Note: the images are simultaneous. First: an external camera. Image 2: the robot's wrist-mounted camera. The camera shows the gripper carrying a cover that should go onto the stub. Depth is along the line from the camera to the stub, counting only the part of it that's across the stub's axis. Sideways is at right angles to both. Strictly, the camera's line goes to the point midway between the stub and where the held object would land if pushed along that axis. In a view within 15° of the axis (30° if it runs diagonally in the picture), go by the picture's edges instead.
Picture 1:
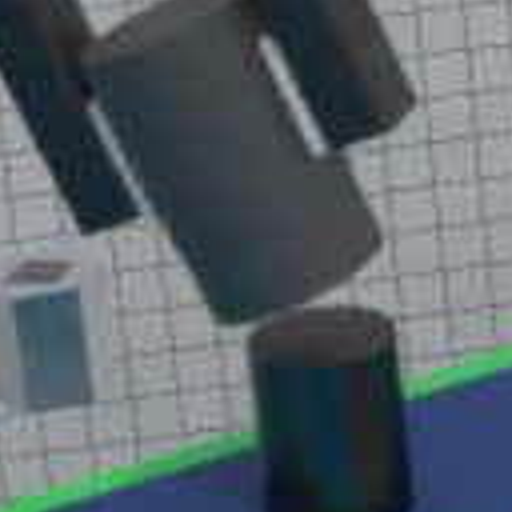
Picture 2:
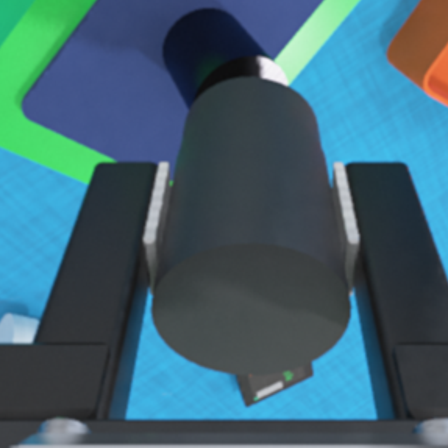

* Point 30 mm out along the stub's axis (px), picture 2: [301, 188]
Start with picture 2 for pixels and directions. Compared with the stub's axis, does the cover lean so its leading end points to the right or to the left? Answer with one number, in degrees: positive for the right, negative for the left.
19
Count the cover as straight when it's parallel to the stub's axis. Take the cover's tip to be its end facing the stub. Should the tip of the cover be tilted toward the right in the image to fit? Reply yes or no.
no
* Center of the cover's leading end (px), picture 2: [251, 134]
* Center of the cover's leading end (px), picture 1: [299, 279]
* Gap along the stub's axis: 9.5 mm
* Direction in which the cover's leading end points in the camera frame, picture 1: [0.41, 0.88, 0.22]
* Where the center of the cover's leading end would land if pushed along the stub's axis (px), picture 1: [306, 340]
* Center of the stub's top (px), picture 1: [321, 336]
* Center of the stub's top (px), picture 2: [241, 101]
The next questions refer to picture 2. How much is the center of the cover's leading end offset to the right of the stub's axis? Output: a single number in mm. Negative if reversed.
-2.1
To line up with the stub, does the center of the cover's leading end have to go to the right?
Yes
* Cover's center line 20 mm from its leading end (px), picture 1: [237, 155]
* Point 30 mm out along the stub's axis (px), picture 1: [298, 140]
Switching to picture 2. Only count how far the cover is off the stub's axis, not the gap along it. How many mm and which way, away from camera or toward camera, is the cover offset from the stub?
0.9 mm away from the camera.
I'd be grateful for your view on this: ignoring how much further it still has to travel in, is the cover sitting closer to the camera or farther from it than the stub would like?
farther
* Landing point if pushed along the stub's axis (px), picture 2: [235, 110]
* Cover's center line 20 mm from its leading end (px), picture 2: [251, 203]
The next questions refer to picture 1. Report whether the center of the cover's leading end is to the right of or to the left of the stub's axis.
Left
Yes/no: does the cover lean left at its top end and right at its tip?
yes
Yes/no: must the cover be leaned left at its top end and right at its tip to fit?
no
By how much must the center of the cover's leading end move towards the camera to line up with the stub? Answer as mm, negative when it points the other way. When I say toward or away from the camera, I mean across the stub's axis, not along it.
-1.0
